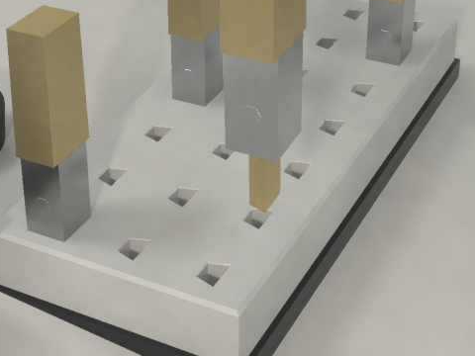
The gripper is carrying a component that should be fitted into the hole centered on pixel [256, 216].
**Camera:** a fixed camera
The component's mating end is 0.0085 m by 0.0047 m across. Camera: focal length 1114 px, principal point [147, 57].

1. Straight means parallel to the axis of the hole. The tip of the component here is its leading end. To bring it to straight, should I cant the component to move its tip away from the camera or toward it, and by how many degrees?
Tip toward the camera, 2°
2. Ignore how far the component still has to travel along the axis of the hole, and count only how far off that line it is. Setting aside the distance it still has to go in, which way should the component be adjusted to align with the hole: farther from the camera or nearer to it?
Farther
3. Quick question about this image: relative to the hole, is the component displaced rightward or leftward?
It's displaced rightward.
